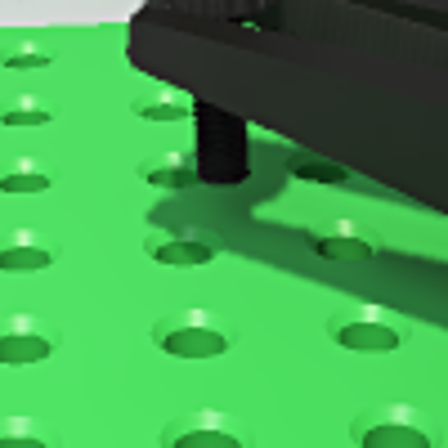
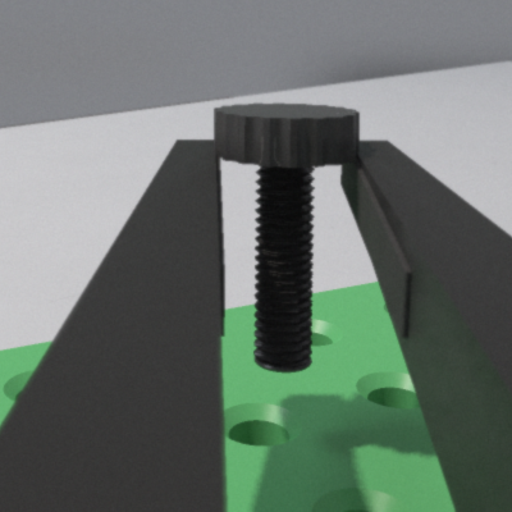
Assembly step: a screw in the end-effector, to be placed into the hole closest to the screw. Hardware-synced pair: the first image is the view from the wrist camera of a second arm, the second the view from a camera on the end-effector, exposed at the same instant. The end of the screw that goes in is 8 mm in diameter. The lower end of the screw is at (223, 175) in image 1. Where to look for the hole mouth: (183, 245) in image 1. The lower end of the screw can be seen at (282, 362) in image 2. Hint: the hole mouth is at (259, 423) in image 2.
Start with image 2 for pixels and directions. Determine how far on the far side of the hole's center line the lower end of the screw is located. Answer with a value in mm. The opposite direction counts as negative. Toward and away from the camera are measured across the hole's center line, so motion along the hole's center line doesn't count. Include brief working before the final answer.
Image 2: tip at (282, 362), hole at (259, 423)
Image 1: tip at (223, 175), hole at (183, 245)
Let g be the gap along the axis, d the offset away from image 2's camera, and s the offset to the right in image 2
s ≈ 3.1 mm
In image 2 it looks 7.7 mm out along the axis: 0.89 g + 0.46 d - 0.01 s = 7.7
In image 1 it looks 5.9 mm across the axis (right is positive): -0.88 d + 0.47 s = 5.9
Solving: g = 11.3 mm, d = -5.0 mm
Final answer: -5.0

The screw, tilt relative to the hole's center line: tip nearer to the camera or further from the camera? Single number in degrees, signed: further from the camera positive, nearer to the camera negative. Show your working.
Tip at (282, 362)
30 mm back along its center line: (285, 139)
If it were straight, that would be at (284, 141)
The difference has a component of 2.1 px further from the camera
At about 1.42 px/mm, that's 2.1 / 1.42 = 1.5 mm
Its top leans asin(1.5 / 30) = 3° that way, so its tip points nearer to the camera
Final answer: -3

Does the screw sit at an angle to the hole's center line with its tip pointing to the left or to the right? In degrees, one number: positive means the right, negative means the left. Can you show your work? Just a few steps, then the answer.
Tip at (282, 362)
30 mm back along its center line: (285, 139)
If it were straight, that would be at (284, 141)
The difference has a component of 0.7 px to the right
At about 7.64 px/mm, that's 0.7 / 7.64 = 0.1 mm
Its top leans asin(0.1 / 30) = 0° that way
Final answer: 0
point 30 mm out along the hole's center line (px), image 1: (180, 59)
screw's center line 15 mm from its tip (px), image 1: (218, 80)
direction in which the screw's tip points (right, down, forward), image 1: [0.14, 0.83, 0.54]
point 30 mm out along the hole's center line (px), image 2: (260, 215)
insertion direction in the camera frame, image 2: [0.00, 1.00, 0.09]
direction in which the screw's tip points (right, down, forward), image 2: [-0.01, 1.00, 0.04]
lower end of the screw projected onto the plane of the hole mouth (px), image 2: (281, 443)
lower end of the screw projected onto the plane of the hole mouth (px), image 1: (223, 243)
